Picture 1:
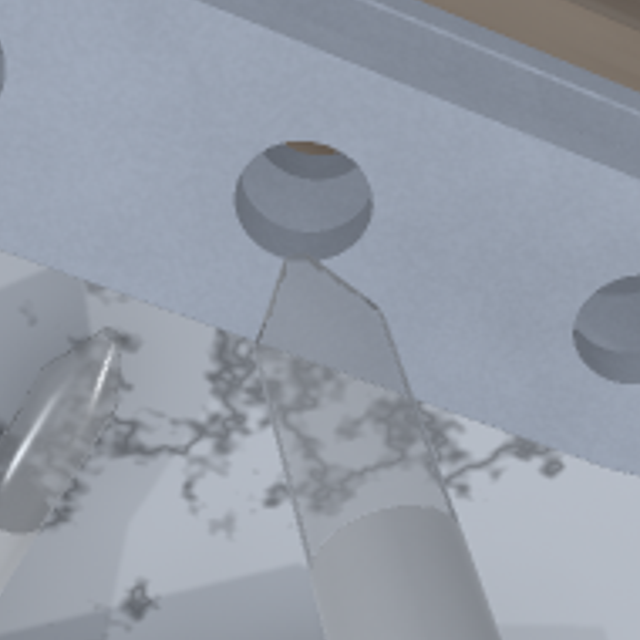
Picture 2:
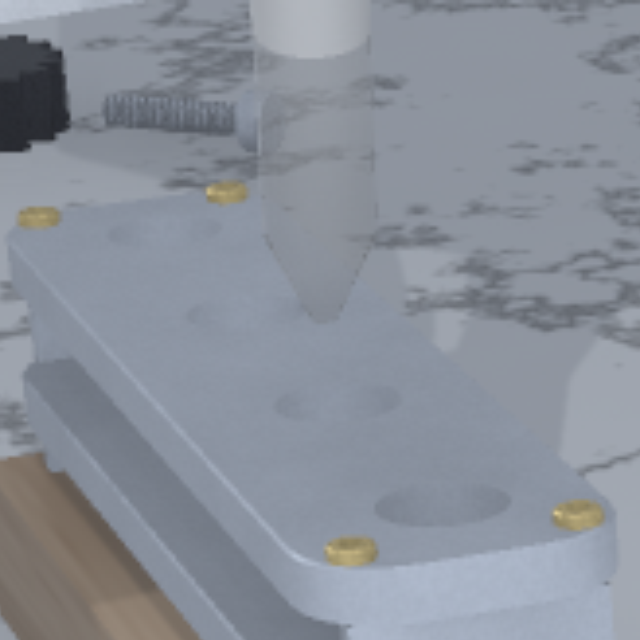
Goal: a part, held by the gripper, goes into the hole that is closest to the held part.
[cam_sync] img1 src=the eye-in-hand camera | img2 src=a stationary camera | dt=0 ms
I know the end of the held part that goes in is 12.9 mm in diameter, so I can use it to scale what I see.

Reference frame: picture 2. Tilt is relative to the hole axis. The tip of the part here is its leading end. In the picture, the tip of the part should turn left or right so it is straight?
right
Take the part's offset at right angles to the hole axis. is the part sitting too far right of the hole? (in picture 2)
no
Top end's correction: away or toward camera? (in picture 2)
away
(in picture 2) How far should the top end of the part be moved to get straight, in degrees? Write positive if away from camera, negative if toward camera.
+18°
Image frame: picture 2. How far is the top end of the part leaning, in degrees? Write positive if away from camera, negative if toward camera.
-18°
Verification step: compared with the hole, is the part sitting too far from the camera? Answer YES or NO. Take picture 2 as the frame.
NO
